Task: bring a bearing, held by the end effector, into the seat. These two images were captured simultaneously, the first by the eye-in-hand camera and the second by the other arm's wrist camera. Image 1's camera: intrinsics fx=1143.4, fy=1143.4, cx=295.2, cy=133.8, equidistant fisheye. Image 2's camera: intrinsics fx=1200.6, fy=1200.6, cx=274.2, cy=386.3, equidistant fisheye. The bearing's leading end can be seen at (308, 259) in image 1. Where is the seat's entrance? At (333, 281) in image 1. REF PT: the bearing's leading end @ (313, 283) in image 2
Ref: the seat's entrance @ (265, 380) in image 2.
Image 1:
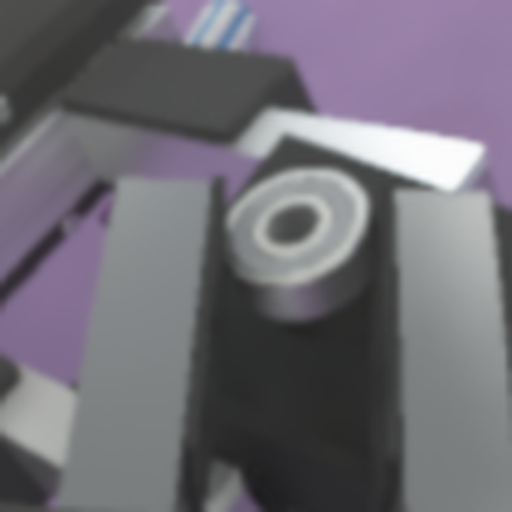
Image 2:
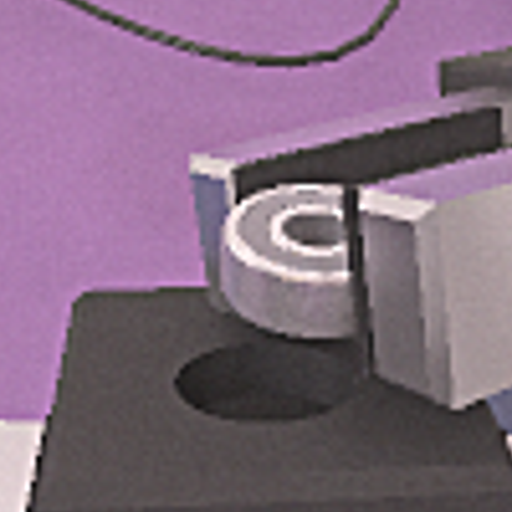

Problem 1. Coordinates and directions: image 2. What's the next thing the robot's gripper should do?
Swing the bearing's tail end 2.9° to the left and 12.1° away from the viewer, pivoting on its leading end. Move the bearing 5 mm to the left and 1 mm toward the viewer. Then push it straight in.
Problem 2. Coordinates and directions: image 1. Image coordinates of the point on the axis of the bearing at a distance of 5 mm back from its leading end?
(296, 232)
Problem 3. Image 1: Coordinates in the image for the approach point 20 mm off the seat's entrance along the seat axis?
(319, 181)
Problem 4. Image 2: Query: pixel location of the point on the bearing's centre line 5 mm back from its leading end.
(316, 242)
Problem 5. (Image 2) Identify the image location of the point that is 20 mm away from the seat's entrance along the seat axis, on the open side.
(264, 198)
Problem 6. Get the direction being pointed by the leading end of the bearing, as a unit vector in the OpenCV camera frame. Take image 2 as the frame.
[-0.04, 0.78, 0.62]
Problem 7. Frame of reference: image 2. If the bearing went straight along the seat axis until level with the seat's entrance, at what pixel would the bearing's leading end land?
(312, 377)
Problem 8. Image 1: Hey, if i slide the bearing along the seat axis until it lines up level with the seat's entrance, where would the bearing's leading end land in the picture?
(317, 309)
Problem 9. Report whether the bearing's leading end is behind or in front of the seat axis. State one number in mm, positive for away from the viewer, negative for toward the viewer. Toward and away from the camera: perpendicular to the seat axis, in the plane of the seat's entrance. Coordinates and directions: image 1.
-4
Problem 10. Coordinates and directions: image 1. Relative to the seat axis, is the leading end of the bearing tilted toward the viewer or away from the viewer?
Toward
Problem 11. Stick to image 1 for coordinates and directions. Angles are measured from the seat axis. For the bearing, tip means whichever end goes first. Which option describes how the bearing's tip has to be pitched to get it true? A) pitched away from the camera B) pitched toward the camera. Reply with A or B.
A
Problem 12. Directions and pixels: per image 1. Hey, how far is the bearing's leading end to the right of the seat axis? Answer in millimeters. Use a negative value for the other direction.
-3
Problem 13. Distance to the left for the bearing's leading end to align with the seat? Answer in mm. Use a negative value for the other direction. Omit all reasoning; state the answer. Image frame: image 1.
-3
